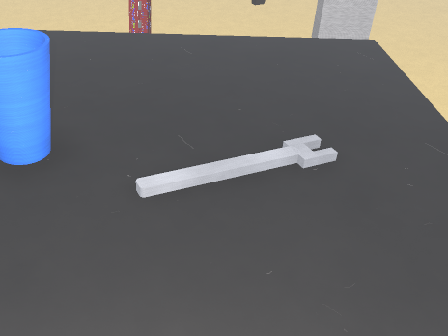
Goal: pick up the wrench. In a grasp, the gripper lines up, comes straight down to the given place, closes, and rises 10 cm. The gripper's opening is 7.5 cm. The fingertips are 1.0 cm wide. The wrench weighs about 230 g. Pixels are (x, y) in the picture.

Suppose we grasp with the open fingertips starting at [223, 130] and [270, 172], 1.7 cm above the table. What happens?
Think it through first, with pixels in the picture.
Way in: clear.
Between the pads: nothing. They close 0.8 cm short of it.
Answer: The fingers miss it, and close on air.
